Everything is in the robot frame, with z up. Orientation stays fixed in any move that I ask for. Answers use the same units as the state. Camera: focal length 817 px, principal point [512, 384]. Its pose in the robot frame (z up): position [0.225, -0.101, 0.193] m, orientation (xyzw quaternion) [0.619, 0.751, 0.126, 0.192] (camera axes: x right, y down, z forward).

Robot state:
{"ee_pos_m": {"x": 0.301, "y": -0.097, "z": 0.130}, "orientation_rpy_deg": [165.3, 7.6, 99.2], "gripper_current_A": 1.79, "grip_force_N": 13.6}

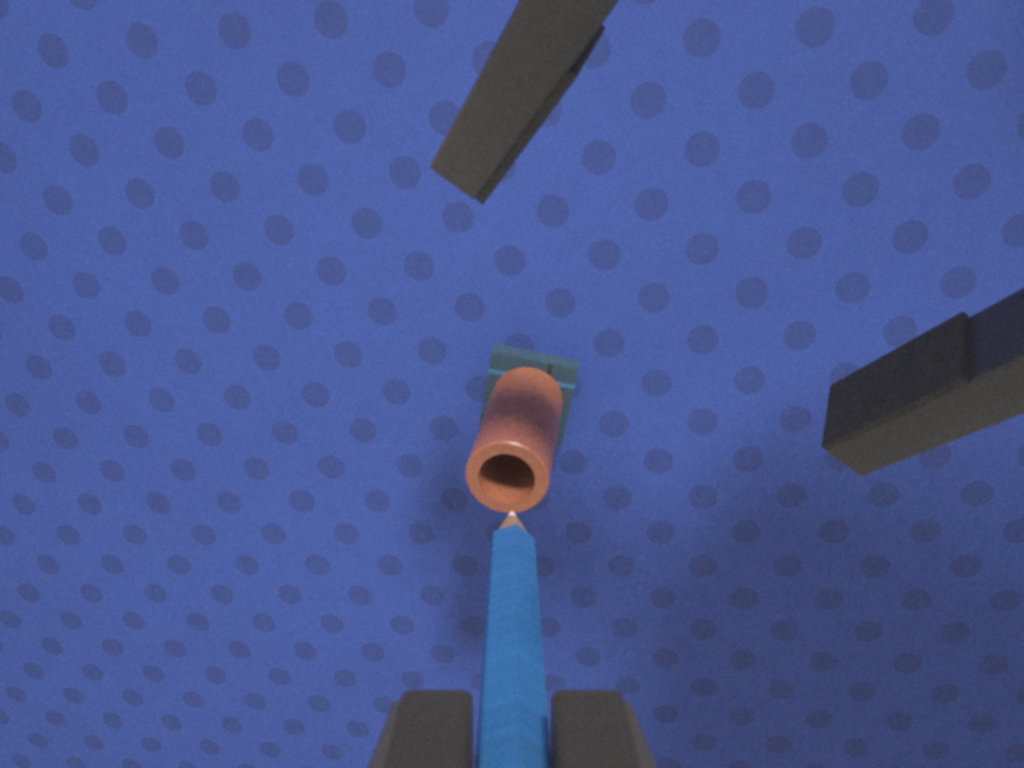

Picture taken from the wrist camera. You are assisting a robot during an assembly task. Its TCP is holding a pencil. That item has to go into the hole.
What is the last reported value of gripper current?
1.79 A
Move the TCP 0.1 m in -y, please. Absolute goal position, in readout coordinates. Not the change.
{"x": 0.301, "y": -0.197, "z": 0.130}
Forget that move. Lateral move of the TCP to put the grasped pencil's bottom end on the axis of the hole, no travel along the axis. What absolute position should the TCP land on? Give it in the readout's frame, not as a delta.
{"x": 0.300, "y": -0.100, "z": 0.130}
